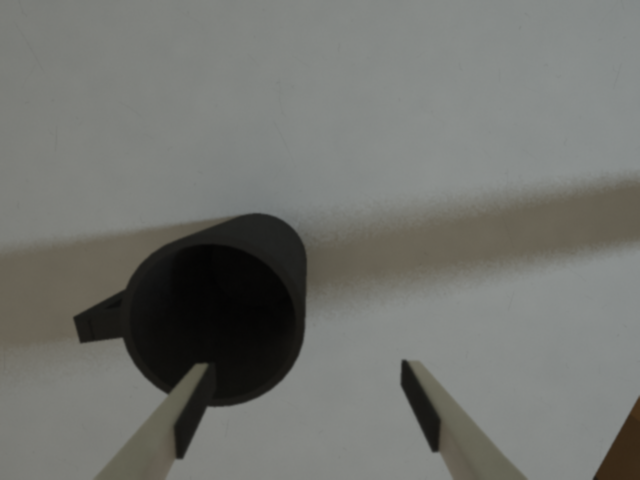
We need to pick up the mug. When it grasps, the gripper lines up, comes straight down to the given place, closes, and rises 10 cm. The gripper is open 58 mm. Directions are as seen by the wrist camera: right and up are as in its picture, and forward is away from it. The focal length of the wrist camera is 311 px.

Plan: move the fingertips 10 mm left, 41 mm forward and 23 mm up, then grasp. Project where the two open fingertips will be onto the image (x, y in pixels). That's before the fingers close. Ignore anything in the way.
(223, 283) and (353, 282)

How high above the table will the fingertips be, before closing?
81 mm

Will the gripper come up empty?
No

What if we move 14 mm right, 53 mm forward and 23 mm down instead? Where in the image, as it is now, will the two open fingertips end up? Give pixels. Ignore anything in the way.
(280, 375) and (400, 373)

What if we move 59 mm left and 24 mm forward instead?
(86, 348) and (236, 345)
